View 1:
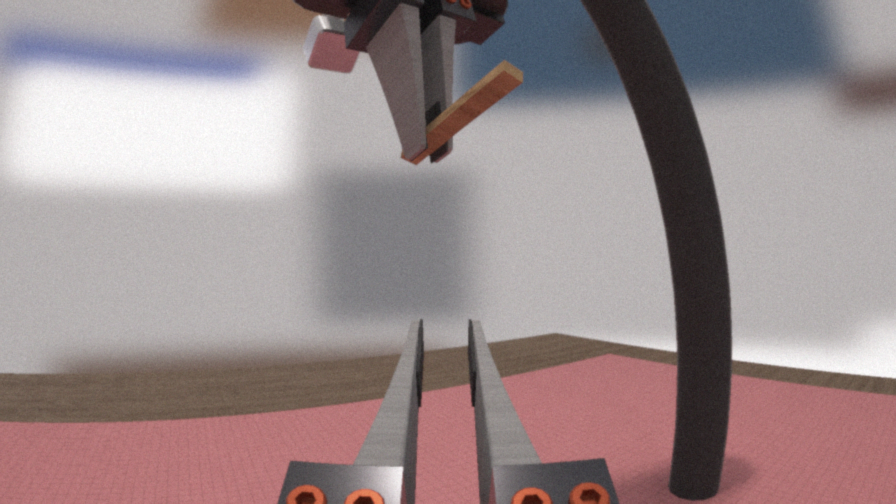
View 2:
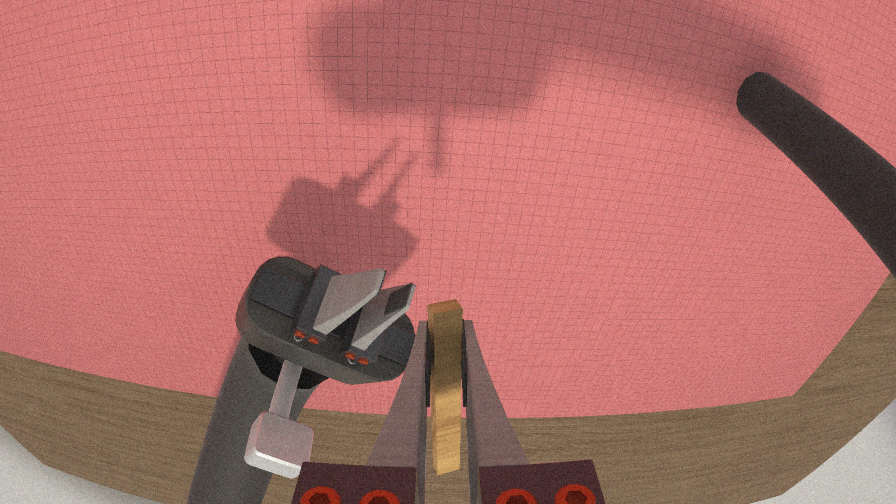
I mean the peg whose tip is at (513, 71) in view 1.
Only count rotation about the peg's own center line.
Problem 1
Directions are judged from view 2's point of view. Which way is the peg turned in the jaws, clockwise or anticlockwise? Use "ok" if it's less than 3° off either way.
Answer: anticlockwise
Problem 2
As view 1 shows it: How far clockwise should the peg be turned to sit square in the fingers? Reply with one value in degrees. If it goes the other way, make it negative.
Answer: -20
